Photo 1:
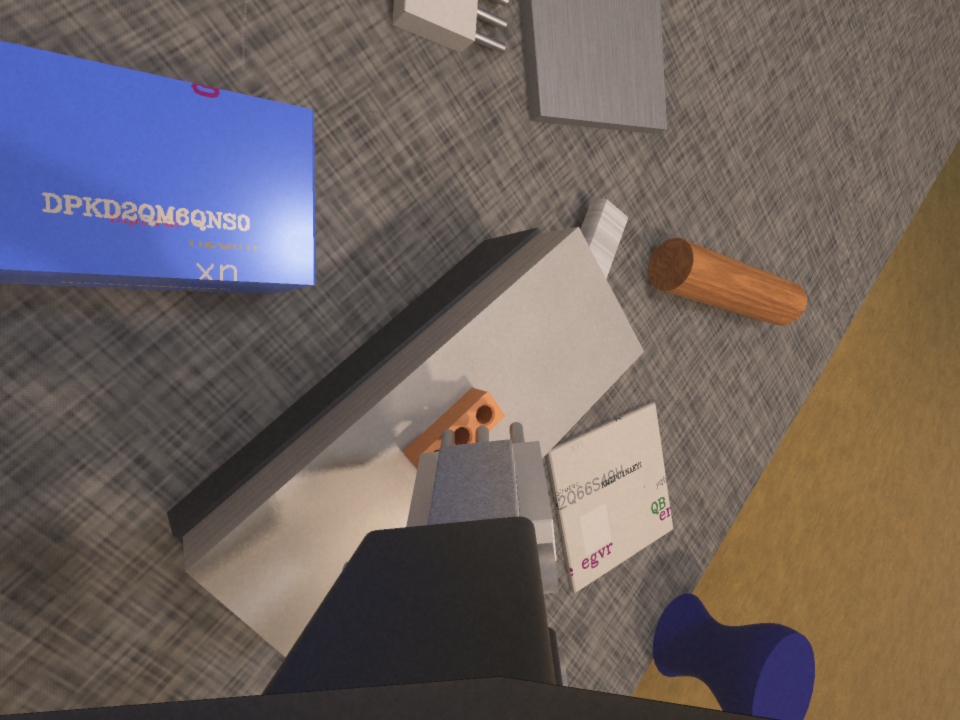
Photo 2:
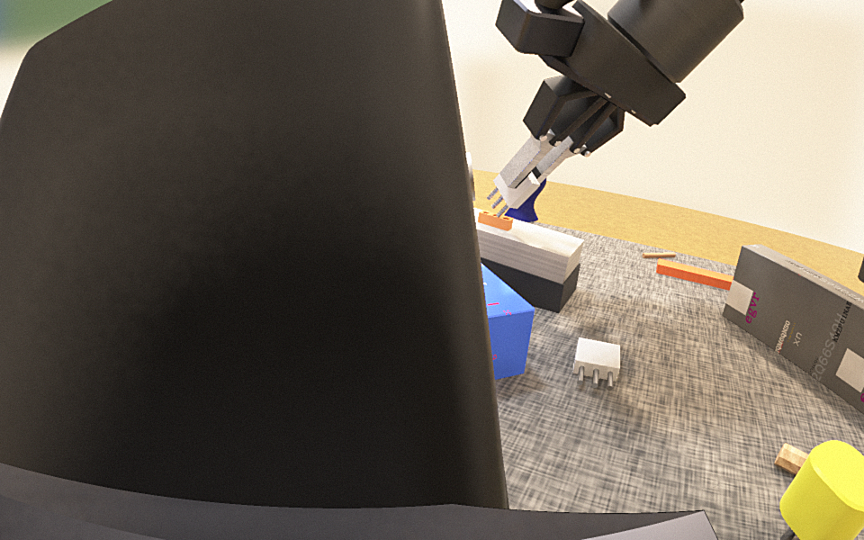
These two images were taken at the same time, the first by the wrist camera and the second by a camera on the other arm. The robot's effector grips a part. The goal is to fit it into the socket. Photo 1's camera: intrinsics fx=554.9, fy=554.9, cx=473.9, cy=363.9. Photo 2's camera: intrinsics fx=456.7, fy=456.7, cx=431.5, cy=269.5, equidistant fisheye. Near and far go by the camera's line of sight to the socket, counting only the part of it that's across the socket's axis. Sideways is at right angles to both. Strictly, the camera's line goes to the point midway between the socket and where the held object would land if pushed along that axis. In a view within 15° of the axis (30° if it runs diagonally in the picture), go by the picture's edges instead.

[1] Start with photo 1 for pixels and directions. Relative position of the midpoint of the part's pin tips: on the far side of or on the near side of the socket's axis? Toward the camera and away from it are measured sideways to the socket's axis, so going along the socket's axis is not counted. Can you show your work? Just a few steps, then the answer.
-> Photo 1: leading end at (482, 431), socket at (462, 437)
Photo 2: leading end at (492, 207), socket at (496, 215)
Let g be the gap along the axis, d the offset away from photo 1's camera, and s the offset downward in photo 1
s ≈ -3.1 mm
In photo 1 it looks 3.7 mm out along the axis: 0.52 g + 0.86 d + 0.02 s = 3.7
In photo 2 it looks 5.3 mm out along the axis: 0.96 g + 0.29 d + 0.03 s = 5.3
Solving: g = 5.3 mm, d = 1.2 mm
Answer: Far side
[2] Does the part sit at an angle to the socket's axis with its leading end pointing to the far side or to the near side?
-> Far side
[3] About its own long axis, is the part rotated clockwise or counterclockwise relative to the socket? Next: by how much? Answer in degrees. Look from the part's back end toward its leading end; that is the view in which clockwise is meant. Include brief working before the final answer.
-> Across its leading end, its midline runs from (442, 435) to (522, 427)
Matched to the socket, that would run from (448, 449) to (516, 412)
So it's rolled about 25° clockwise
Answer: Clockwise, 25 degrees
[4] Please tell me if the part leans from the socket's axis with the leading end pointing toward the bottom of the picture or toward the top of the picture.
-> Up
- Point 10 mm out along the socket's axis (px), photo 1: (483, 446)
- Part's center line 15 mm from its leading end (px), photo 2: (505, 193)
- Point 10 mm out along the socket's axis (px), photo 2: (498, 202)
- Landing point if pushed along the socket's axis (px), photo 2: (491, 214)
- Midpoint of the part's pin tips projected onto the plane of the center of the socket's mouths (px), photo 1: (471, 427)
